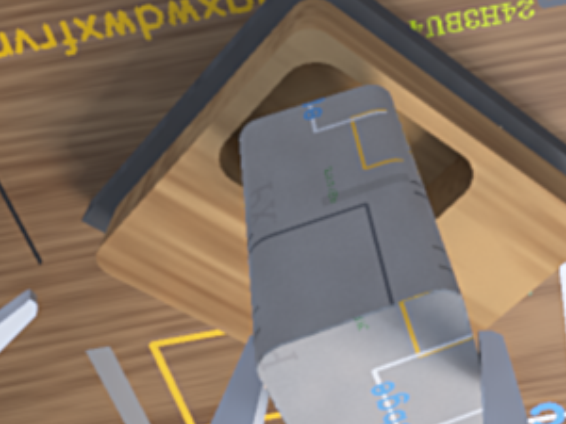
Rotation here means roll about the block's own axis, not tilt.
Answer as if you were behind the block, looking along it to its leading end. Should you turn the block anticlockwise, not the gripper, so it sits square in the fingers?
No

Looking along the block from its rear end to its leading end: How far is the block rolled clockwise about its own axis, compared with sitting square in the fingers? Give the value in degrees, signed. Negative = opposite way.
-11
